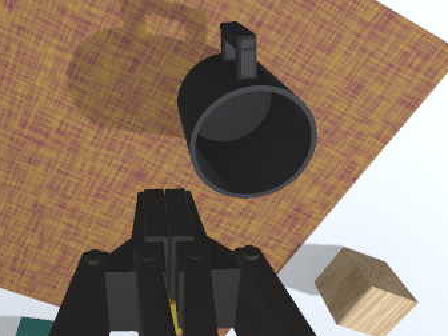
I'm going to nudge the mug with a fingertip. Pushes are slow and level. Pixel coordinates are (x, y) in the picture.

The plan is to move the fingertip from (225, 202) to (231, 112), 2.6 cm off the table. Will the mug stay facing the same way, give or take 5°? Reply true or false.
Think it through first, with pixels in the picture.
In the picture, it goes mostly up.
The center of mass is at (235, 109). Projected to the push's height, it's at (232, 104).
The push's line passes through the center of mass.
Pushing up, through the center of mass, slides it with almost no turn.
Answer: true
